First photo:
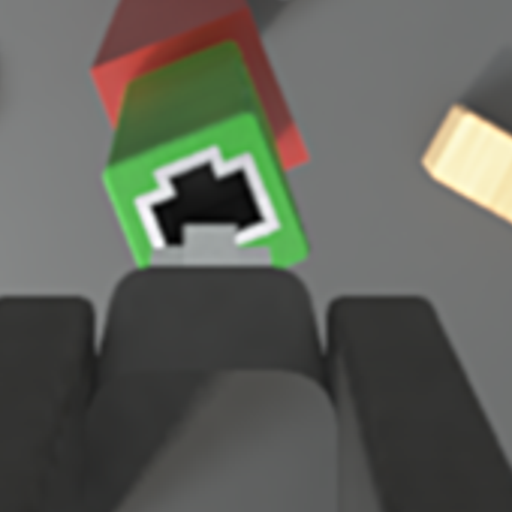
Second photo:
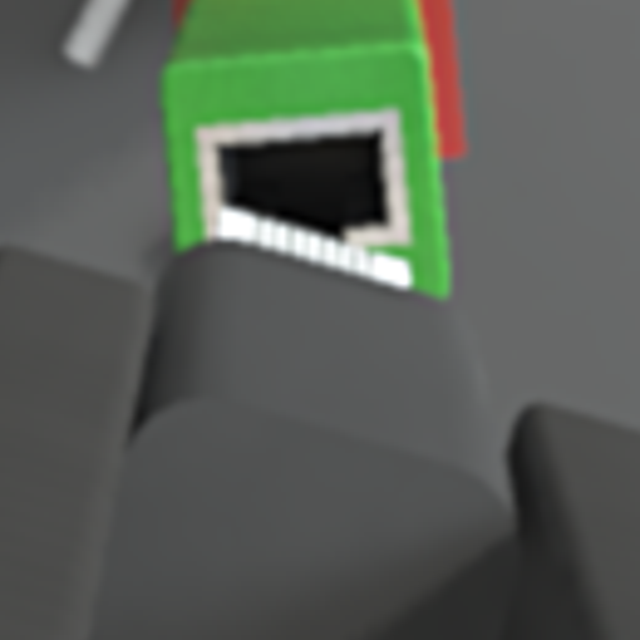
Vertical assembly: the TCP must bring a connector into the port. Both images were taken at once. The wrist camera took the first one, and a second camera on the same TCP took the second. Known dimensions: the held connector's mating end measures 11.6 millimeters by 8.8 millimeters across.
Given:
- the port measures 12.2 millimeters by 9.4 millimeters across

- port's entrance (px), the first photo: [207, 213]
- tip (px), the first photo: [210, 279]
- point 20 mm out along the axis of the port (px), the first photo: [211, 273]
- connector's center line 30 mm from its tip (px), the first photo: [210, 424]
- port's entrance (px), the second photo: [303, 185]
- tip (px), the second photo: [298, 286]
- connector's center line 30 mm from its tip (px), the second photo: [299, 516]
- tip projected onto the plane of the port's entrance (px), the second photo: [305, 185]
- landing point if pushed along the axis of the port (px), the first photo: [206, 214]
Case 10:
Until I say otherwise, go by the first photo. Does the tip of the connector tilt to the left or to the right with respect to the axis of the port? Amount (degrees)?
right, 1.4 degrees
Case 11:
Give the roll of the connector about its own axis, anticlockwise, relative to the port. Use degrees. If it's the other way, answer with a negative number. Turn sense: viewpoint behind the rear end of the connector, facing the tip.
-21.9
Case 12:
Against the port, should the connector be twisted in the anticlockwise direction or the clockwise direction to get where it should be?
anticlockwise
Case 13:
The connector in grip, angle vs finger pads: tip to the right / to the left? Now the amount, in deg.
0.0 degrees
